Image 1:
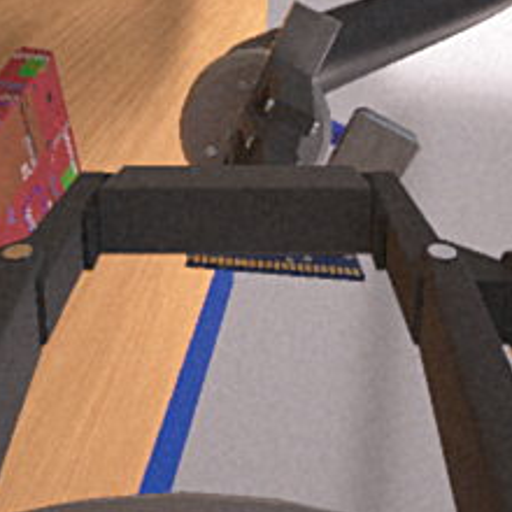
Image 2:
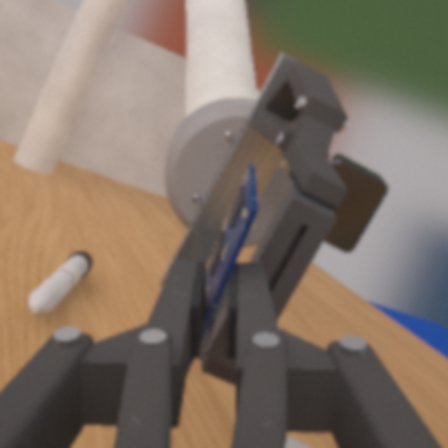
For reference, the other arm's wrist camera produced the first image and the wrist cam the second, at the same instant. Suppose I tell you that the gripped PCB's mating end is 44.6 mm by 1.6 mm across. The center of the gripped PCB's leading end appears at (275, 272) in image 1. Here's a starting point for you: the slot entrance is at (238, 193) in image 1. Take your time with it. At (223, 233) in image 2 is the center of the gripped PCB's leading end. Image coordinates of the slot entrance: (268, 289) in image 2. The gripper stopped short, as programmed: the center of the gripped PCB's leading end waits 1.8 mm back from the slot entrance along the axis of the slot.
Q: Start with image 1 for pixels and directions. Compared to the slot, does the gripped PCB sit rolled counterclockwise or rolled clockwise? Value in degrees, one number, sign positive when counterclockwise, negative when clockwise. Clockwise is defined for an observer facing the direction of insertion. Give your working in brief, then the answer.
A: Across its leading end, its midline runs from (186, 265) to (363, 279)
Matched to the slot, that would run from (186, 273) to (364, 271)
So it's rolled about 6° counterclockwise
=> 6
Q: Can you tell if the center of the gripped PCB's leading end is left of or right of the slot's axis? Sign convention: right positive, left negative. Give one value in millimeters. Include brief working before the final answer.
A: Leading end at (275, 272), slot at (238, 193)
Gap along the axis ≈ 1.8 mm
Pushed straight in, it lands at (275, 274)
Its miss has a component of 37.1 px right
Scale that way ≈ 4.1 px/mm
Offset = 37.1 / 4.1 = 9.0 mm
=> 9.0
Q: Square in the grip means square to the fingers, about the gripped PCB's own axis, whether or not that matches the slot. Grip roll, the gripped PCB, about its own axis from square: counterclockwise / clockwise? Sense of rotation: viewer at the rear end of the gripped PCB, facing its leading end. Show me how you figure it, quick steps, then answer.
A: Across its leading end, its midline runs from (186, 265) to (363, 279)
Square in the fingers, that would run from (195, 235) to (354, 308)
So it's rolled about 21° clockwise
=> clockwise
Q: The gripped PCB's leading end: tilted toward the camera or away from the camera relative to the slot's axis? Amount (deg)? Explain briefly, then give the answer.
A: Leading end at (275, 272)
10 mm back along its center line: (273, 254)
If it were straight, that would be at (274, 258)
The difference has a component of 4.3 px toward the camera
At about 3.81 px/mm, that's 4.3 / 3.81 = 1.1 mm
Its rear end leans asin(1.1 / 10) = 6° that way, so its leading end points away from the camera
=> away, 6°
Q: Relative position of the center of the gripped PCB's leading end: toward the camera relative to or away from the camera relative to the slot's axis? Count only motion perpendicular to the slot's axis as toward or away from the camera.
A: away
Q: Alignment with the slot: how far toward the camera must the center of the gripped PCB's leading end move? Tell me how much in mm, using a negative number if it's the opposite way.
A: 19.9
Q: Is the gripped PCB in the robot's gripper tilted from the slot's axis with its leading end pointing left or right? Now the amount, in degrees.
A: right, 1°
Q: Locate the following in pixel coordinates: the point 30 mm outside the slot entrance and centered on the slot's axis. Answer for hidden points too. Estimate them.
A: (241, 169)
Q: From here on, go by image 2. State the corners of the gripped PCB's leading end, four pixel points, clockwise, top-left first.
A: (249, 164), (254, 166), (198, 298), (193, 296)
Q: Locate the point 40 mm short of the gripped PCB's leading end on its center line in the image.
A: (218, 295)
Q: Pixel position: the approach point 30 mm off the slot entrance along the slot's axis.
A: (263, 335)
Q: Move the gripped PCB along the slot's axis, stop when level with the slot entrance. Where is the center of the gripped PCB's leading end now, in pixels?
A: (224, 231)
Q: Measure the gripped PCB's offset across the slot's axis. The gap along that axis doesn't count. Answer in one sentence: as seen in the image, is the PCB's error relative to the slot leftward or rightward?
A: Its error is leftward.
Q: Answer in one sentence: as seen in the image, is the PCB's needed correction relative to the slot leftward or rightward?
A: Its needed correction is rightward.
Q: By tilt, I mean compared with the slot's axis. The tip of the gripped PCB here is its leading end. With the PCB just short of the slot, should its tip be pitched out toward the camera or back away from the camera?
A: Back away from the camera
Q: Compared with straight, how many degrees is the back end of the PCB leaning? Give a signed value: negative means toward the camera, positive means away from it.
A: +3°
